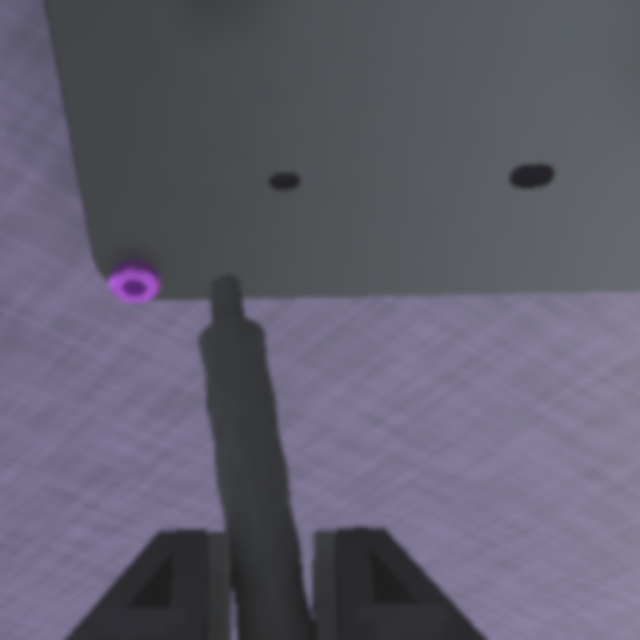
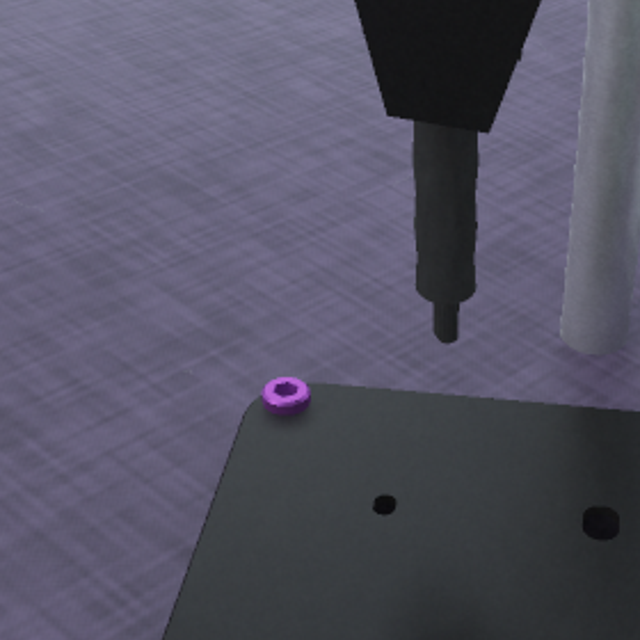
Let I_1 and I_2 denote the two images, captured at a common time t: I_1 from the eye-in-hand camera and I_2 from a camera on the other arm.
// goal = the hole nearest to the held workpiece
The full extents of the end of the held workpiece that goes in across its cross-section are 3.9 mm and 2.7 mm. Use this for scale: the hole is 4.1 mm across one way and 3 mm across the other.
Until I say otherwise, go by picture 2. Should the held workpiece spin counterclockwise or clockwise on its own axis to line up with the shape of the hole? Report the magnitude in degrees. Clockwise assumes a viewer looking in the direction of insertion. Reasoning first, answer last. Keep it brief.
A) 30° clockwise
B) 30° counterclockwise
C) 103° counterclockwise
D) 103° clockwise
Across its tip, its midline runs from [435, 336] to [455, 331]
Matched to the hole, that would run from [435, 333] to [456, 335]
So it's rolled about 30° counterclockwise
Answer: A
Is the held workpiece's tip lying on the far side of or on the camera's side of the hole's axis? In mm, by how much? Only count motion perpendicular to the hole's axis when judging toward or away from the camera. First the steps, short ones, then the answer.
Picture 2: tip at [445, 334], hole at [384, 504]
Picture 1: tip at [223, 284], hole at [284, 181]
Let g be the gap along the axis, d the offset away from picture 2's camera, and s the offset to the right in picture 2
s ≈ 7.9 mm
In picture 2 it looks 21.6 mm out along the axis: 0.75 g + 0.66 d - 0.02 s = 21.6
In picture 1 it looks -7.2 mm across the axis (right is positive): -1.0 d - 0.1 s = -7.2
Solving: g = 23.4 mm, d = 6.4 mm
Answer: 6.4 mm to the far side
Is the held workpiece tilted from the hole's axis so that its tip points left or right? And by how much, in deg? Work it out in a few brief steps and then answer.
Tip at [445, 334]
20 mm back along its center line: [445, 202]
If it were straight, that would be at [448, 191]
The difference has a component of 3.5 px left
At about 8.67 px/mm, that's 3.5 / 8.67 = 0.4 mm
Its back end leans asin(0.4 / 20) = 1° that way, so its tip points right
Answer: 1° right
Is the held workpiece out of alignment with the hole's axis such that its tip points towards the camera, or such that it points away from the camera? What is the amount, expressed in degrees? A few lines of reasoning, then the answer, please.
Tip at [445, 334]
20 mm back along its center line: [445, 202]
If it were straight, that would be at [448, 191]
The difference has a component of 9.9 px towards the camera
At about 4.22 px/mm, that's 9.9 / 4.22 = 2.3 mm
Its back end leans asin(2.3 / 20) = 7° that way, so its tip points away from the camera
Answer: 7° away
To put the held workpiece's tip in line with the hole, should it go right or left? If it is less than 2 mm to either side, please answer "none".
Left
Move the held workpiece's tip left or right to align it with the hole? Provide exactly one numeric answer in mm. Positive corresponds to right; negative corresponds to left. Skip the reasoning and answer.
-7.9
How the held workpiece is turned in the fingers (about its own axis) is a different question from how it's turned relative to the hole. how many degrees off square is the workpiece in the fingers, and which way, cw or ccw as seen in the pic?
30° ccw
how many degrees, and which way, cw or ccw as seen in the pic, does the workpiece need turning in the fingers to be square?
30° cw
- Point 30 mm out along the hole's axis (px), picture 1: [289, 368]
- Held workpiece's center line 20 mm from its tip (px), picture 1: [245, 429]
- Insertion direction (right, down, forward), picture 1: [-0.01, -0.86, 0.51]
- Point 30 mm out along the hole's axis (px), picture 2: [381, 317]
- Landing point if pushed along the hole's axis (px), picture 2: [443, 474]
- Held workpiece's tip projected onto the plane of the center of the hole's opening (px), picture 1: [224, 139]
